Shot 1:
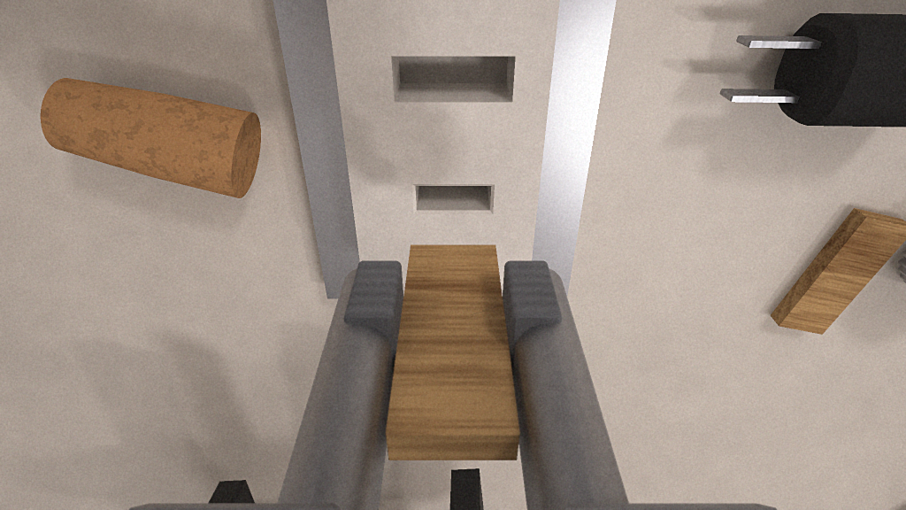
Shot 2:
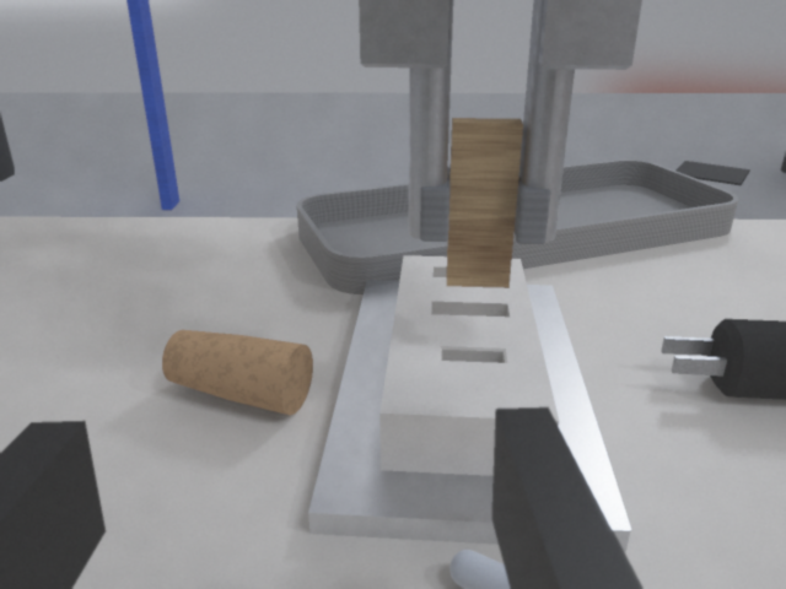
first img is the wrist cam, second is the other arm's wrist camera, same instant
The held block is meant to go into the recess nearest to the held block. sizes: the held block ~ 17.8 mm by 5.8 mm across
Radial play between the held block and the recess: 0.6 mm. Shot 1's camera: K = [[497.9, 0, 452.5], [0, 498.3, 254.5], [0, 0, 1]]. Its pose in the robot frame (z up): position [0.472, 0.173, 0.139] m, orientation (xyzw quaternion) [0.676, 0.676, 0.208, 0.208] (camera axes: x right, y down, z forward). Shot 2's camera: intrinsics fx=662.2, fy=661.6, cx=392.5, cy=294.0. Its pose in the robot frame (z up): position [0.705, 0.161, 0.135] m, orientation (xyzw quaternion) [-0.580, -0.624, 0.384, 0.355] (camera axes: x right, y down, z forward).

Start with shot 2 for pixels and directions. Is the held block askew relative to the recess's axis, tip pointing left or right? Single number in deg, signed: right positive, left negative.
0
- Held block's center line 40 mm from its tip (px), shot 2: [485, 144]
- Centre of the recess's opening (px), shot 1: [453, 199]

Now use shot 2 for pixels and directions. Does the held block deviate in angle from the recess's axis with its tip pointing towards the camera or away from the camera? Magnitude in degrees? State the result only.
0°

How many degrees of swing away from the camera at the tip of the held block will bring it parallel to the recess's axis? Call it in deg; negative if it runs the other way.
0
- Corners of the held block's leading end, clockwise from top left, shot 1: [410, 244], [495, 244], [494, 267], [411, 267]
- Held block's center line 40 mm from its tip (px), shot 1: [452, 410]
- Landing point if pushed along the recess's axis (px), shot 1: [453, 201]
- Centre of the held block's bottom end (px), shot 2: [477, 283]
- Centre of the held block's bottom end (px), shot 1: [453, 256]
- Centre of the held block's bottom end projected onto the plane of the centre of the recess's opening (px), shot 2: [472, 355]
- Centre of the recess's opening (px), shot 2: [472, 354]

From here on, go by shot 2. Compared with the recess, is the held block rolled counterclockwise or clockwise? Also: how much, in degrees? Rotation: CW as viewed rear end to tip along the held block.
0°
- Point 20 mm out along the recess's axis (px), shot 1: [453, 242]
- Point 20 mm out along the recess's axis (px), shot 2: [476, 296]

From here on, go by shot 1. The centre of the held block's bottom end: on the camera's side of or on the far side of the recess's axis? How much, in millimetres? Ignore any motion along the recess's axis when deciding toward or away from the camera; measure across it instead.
Far side, 0.5 mm
